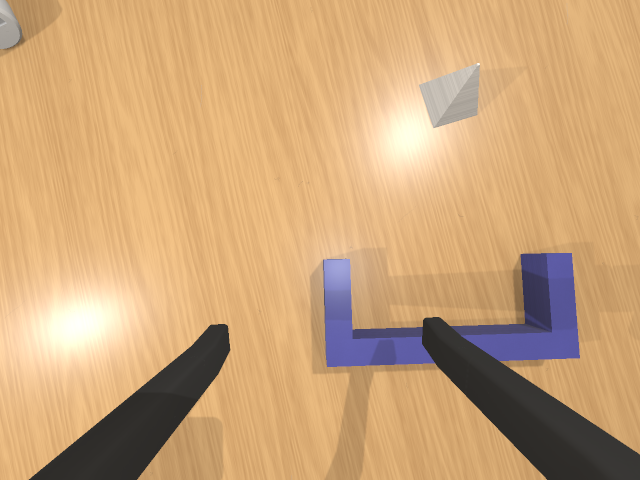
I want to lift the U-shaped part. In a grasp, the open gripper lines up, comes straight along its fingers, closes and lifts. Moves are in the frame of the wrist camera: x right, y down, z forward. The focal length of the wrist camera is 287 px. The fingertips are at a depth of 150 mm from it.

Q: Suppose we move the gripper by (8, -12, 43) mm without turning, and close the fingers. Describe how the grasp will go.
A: It's held firmly, and lifts cleanly.

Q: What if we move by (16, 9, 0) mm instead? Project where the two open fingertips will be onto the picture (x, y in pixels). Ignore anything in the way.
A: (259, 356) and (452, 349)

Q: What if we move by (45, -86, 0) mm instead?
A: (316, 172) and (509, 167)
